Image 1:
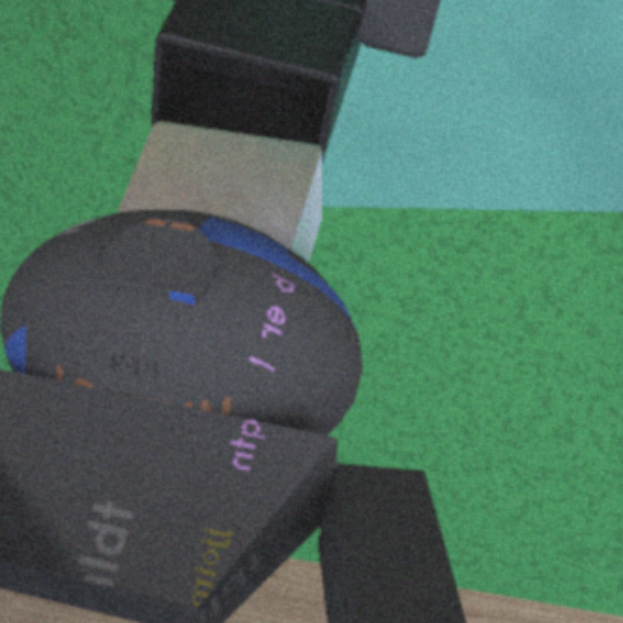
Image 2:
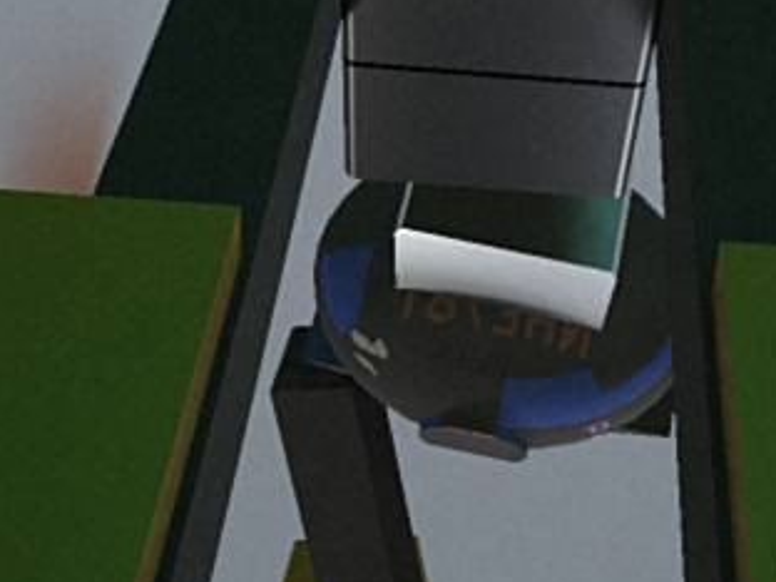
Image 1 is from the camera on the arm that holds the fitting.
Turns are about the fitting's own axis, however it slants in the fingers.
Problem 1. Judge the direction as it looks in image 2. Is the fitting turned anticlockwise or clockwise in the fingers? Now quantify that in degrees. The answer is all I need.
Clockwise, 10°

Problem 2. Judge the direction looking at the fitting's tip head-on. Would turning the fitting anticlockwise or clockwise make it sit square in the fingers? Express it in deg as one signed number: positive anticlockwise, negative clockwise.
10
